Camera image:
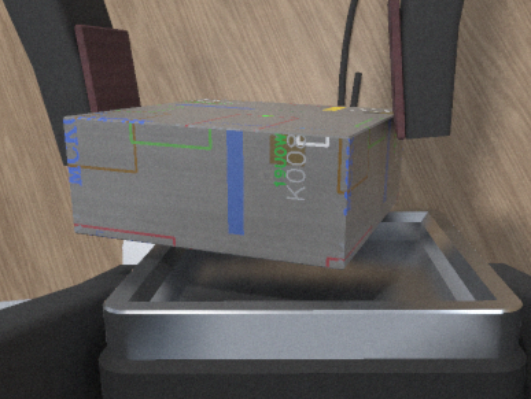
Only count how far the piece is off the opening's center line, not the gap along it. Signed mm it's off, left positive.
11 mm
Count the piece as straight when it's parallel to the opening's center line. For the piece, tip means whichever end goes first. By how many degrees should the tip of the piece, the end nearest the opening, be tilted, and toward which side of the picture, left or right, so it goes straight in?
2° to the right
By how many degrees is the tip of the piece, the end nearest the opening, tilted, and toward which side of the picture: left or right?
2° to the left
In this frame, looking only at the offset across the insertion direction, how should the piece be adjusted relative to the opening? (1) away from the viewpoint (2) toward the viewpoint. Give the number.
2
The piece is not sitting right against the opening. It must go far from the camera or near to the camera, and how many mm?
Near to the camera, by 10 mm.
